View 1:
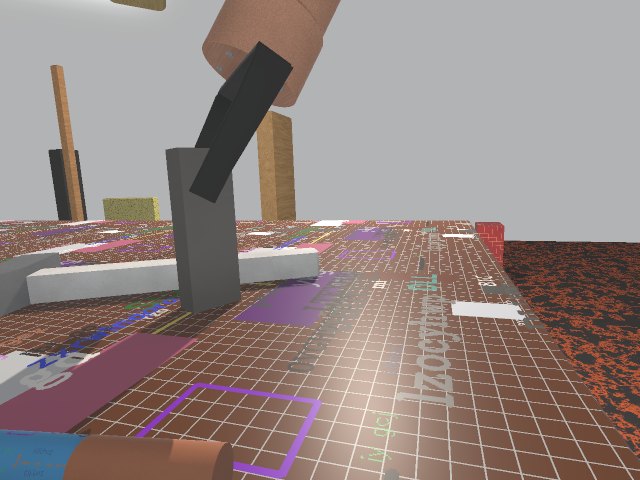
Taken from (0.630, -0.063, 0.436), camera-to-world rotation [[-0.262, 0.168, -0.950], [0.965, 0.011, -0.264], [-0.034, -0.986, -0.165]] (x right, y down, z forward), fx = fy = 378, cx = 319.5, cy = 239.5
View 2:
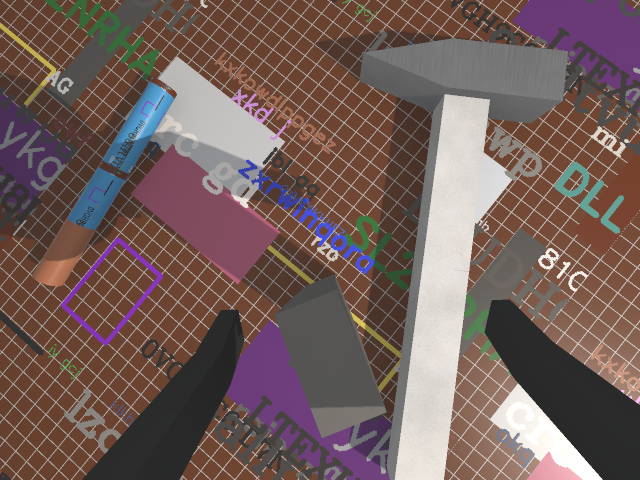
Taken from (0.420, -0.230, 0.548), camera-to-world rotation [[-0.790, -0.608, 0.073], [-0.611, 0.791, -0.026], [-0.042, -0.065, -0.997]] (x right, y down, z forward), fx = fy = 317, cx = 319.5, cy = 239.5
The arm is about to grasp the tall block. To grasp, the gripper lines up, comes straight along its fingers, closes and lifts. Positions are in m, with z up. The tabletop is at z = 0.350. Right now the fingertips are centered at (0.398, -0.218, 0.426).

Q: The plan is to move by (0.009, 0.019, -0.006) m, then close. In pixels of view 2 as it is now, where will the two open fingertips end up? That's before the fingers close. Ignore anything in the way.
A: (198, 347) and (432, 340)

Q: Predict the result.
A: It's held firmly, and lifts cleanly.
